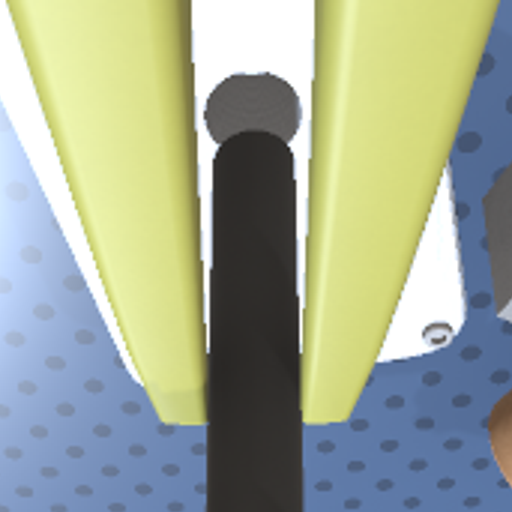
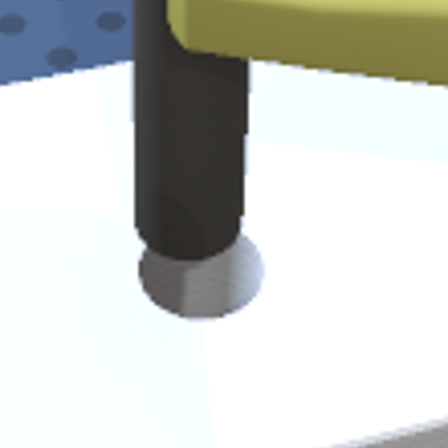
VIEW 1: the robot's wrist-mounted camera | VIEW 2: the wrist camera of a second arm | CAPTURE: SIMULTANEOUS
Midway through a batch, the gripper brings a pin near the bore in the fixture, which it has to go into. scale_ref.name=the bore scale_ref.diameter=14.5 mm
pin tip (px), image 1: (253, 166)
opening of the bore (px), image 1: (253, 115)
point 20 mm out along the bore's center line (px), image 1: (253, 210)
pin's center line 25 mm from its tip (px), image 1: (254, 292)
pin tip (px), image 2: (188, 219)
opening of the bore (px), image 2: (201, 269)
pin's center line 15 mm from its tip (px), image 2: (190, 126)
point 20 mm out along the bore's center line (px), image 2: (204, 151)
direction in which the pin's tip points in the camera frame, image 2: [-0.05, 0.71, 0.70]
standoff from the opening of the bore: 9.0 mm
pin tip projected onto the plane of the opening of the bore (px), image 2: (187, 270)
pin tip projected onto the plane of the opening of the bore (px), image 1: (253, 124)
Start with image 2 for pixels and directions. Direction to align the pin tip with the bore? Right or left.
right
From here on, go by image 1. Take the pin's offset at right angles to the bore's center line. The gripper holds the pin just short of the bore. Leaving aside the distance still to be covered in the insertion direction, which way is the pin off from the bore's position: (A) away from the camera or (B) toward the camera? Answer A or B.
A
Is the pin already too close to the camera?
No
